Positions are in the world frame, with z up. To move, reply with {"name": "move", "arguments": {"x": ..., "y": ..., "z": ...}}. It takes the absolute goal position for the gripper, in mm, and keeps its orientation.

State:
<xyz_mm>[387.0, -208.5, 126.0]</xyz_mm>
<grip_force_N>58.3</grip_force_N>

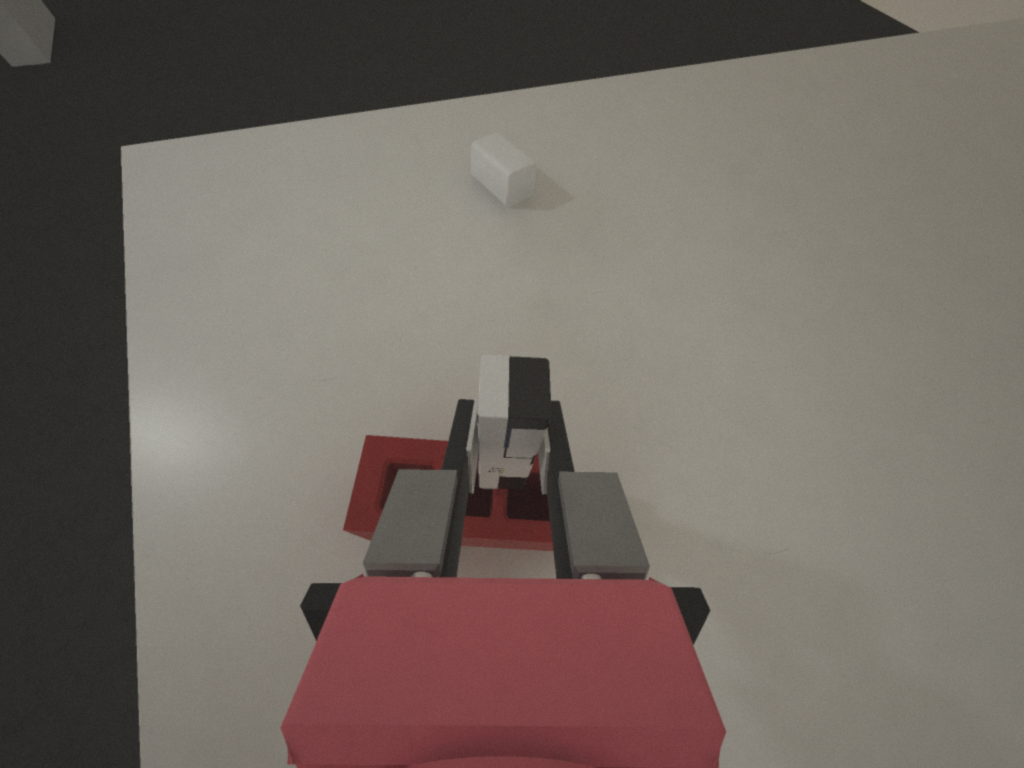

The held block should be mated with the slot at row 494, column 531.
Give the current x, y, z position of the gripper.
[387.0, -208.5, 126.0]

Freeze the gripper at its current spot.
{"name": "move", "arguments": {"x": 387.0, "y": -208.5, "z": 126.0}}
